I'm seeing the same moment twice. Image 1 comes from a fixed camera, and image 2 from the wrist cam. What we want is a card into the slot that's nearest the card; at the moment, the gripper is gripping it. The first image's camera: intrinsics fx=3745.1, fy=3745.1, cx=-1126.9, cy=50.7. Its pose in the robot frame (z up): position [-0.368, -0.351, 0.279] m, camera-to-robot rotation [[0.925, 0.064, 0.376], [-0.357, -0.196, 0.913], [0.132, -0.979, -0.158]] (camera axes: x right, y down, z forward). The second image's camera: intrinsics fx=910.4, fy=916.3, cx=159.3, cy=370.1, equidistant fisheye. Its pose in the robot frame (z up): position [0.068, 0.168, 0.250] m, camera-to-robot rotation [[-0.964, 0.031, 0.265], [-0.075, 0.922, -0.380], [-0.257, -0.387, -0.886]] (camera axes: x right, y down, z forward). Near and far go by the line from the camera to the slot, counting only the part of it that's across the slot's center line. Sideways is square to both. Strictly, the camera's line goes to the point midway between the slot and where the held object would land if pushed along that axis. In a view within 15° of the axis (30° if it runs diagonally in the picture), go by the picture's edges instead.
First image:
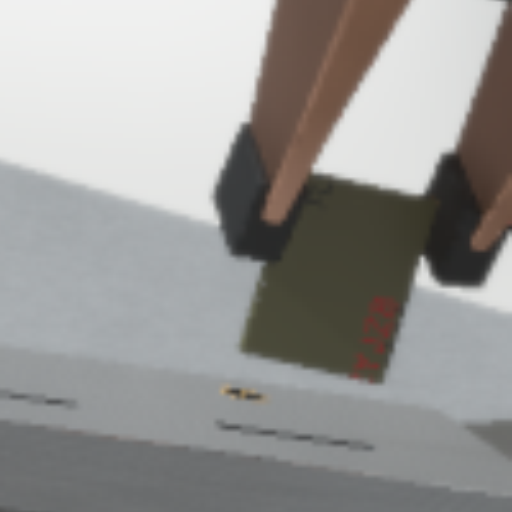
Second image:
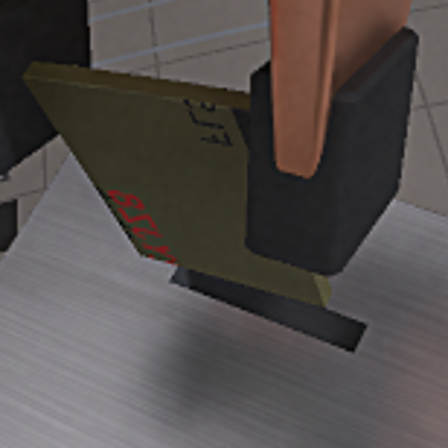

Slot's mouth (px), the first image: [295, 436]
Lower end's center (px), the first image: [309, 368]
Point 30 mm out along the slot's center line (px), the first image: [330, 260]
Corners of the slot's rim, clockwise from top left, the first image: [212, 422], [370, 444], [379, 451], [219, 428]
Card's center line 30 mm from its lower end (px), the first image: [362, 194]
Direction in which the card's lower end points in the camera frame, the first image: [-0.22, 0.96, 0.17]
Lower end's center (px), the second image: [232, 273]
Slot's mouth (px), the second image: [265, 302]
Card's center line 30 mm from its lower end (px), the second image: [140, 97]
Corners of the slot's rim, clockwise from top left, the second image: [183, 255], [367, 324], [354, 353], [168, 281]
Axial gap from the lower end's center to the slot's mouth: 11.2 mm
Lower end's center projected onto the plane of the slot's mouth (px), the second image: [249, 316]
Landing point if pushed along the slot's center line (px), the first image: [296, 433]
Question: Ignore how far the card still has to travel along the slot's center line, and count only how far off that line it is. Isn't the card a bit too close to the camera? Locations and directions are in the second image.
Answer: Yes
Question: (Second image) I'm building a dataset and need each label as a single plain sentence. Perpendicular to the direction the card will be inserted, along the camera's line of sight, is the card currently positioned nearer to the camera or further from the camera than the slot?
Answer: It is positioned nearer to the camera.
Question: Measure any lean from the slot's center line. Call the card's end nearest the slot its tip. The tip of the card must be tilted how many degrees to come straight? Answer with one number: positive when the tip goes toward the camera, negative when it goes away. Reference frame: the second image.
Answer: -4°
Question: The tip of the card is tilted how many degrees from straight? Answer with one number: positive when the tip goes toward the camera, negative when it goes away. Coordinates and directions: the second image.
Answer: +4°
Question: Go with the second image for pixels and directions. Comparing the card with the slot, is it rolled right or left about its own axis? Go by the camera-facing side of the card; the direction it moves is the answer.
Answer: Right
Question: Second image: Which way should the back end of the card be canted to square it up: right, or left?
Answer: It should be canted right.
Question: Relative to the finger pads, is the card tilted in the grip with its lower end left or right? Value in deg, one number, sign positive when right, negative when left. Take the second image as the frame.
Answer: 5
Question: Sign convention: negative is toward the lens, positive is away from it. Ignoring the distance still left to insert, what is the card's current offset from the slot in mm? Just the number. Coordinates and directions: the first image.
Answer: 2.8
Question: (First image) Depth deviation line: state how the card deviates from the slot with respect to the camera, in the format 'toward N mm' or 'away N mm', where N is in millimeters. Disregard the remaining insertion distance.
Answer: away 2.8 mm
